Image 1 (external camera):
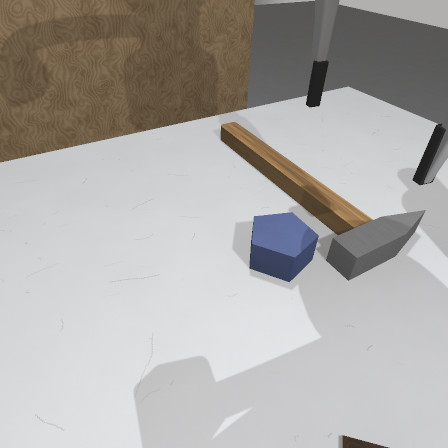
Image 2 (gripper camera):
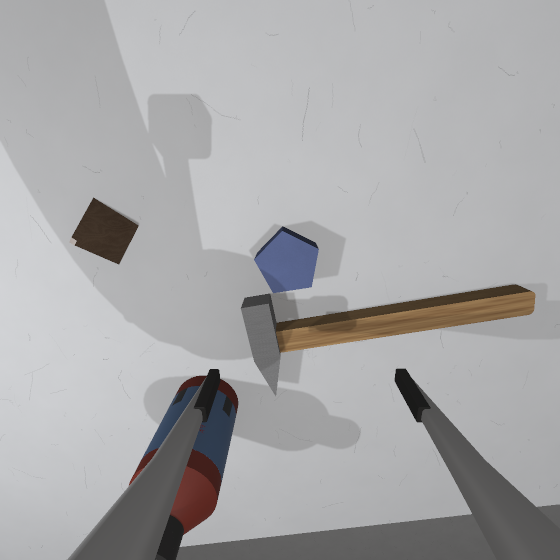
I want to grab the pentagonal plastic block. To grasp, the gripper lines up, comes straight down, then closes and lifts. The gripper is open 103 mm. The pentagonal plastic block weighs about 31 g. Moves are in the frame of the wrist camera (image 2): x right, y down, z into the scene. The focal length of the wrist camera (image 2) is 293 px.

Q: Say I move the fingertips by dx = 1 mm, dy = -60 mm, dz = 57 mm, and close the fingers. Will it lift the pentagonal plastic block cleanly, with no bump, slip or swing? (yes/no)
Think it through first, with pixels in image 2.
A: Open fingertips: (235, 276) and (366, 274)
Their height above the table: 8 mm
Way in: clear.
The fingers overlap it by 15 mm from their tips.
Width at the pads: 35 mm
Once gripped, the pads press on it about 20° from head-on.
Weight: about 31 g
Center of mass: (287, 260), 13 mm horizontally from the middle of where it's gripped
The pads can hold that.
Answer: yes

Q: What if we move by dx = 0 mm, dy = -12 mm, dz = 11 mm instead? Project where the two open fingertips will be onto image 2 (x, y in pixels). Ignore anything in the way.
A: (223, 350) and (387, 350)

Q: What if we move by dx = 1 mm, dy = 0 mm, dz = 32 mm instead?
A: (230, 360) and (378, 359)

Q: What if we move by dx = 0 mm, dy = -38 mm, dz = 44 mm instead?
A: (232, 305) and (371, 304)

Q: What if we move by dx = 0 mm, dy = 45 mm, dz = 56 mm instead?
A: (234, 409) and (366, 409)
